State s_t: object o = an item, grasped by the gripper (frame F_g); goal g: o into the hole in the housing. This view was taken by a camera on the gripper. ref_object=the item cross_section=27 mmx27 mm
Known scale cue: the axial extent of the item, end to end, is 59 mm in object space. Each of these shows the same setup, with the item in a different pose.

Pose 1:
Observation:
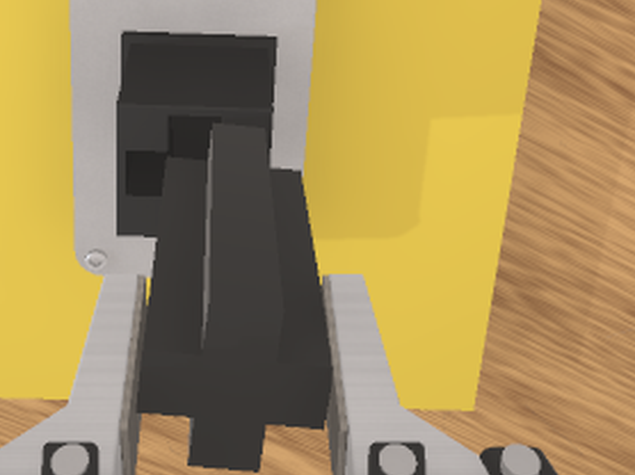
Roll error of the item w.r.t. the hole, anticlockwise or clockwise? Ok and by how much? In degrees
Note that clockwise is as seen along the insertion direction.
4.5° clockwise
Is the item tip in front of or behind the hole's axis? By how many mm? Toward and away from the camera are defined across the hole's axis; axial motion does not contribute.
1 mm behind
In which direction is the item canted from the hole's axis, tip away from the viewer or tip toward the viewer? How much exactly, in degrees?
5.1° away
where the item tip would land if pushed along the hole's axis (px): (230, 180)

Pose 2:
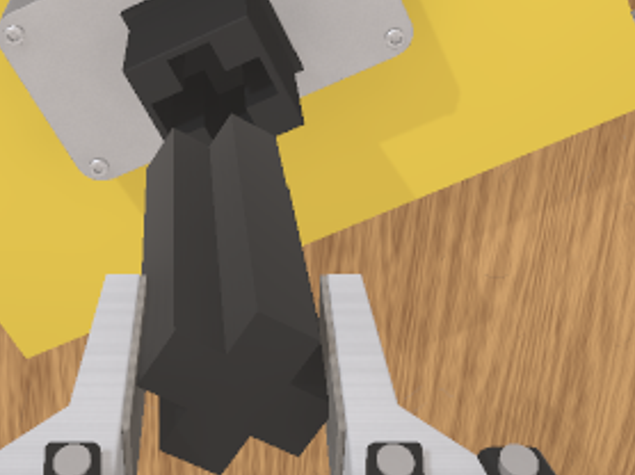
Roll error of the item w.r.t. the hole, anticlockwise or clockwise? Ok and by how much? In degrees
32.7° anticlockwise
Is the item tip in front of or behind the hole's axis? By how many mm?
2 mm behind
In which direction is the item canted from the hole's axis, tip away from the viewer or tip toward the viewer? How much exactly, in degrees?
3.5° away
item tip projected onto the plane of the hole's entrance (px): (216, 106)

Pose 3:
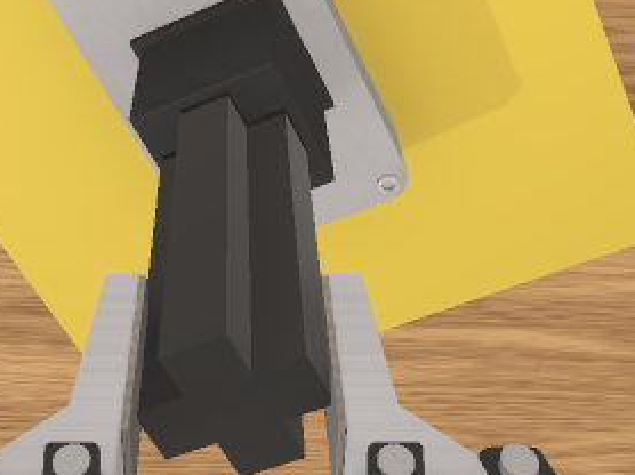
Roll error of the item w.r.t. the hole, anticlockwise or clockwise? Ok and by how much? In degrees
0.0°
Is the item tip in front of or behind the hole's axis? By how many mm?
0 mm
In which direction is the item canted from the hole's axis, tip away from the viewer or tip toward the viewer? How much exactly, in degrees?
0.0°
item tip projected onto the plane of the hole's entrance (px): (233, 151)

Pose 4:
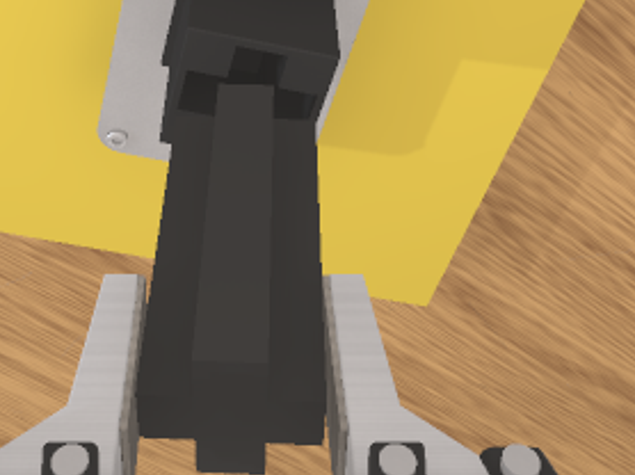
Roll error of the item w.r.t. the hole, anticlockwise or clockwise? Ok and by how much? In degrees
12.9° anticlockwise
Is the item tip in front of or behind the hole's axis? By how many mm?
0 mm
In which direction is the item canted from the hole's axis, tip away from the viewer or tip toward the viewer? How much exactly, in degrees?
0.2° toward
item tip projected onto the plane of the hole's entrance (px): (246, 102)

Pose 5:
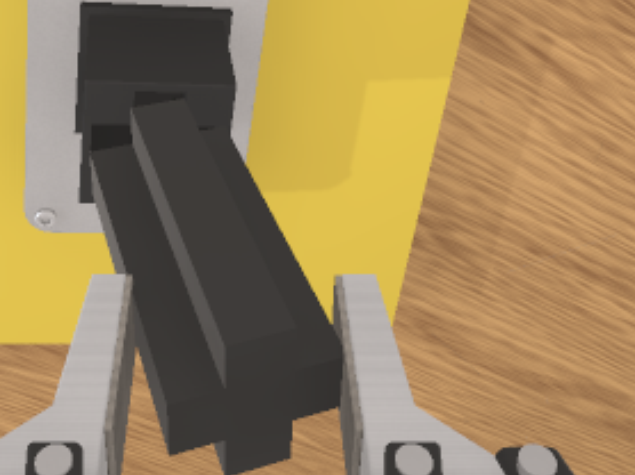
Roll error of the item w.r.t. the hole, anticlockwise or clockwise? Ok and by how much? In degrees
6.2° anticlockwise
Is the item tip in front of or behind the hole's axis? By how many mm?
6 mm in front
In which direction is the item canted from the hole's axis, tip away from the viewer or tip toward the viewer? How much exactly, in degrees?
0.8° toward
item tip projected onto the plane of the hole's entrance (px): (157, 124)

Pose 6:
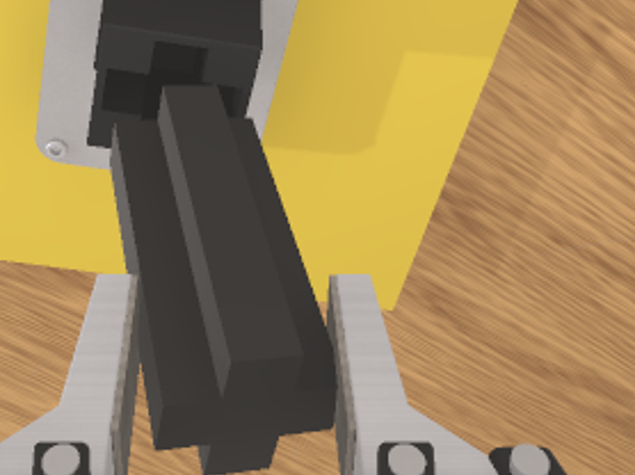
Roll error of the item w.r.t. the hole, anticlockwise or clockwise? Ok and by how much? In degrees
1.7° anticlockwise
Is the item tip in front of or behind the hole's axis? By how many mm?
3 mm behind
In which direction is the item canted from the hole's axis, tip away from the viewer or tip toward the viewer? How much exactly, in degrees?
1.2° toward
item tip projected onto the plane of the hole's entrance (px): (183, 113)

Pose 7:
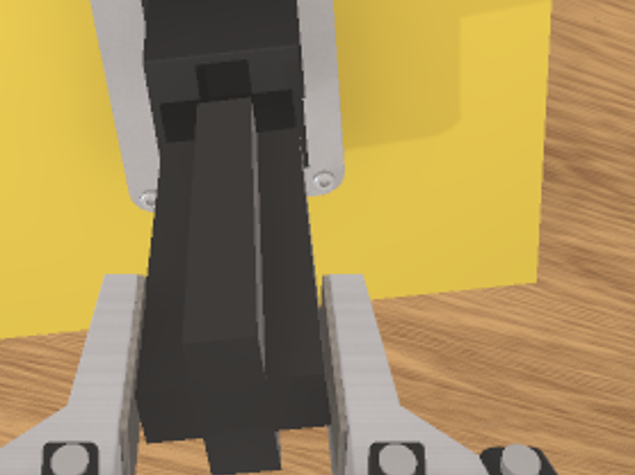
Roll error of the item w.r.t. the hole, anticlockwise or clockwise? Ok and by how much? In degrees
1.9° anticlockwise
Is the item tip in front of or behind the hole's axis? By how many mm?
3 mm behind
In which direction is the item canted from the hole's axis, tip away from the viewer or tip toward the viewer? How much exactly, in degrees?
2.0° away
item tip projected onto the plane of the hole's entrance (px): (232, 130)
